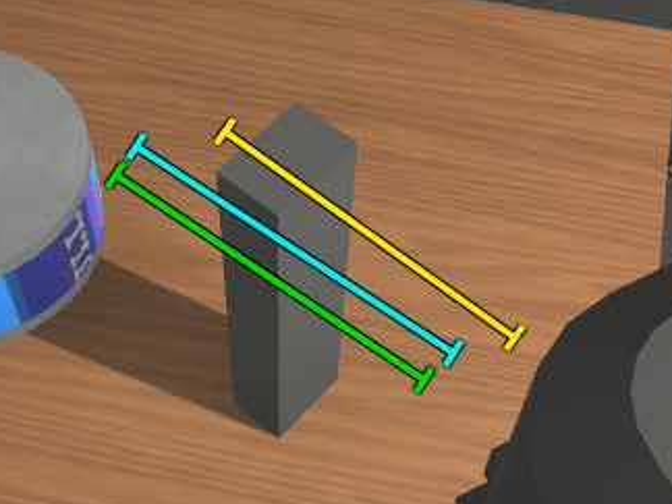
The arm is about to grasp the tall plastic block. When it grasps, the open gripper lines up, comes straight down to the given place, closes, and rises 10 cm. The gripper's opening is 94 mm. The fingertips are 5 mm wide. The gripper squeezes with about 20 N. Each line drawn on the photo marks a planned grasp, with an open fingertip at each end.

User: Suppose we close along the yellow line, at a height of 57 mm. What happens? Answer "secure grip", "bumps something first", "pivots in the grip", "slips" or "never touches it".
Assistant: never touches it
